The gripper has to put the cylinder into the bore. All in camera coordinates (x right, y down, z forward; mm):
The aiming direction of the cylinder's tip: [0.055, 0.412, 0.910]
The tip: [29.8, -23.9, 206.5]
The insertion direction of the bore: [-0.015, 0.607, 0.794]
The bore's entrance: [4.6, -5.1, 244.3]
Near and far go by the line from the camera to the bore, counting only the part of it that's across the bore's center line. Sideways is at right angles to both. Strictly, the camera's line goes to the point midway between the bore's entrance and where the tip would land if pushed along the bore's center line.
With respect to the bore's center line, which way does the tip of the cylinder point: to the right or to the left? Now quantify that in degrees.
right, 2°

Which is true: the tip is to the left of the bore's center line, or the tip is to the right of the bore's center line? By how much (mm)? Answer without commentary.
right, 25.4 mm

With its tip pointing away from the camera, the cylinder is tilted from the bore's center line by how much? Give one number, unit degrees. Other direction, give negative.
13

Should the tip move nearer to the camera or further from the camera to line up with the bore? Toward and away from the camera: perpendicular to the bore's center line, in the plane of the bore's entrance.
further
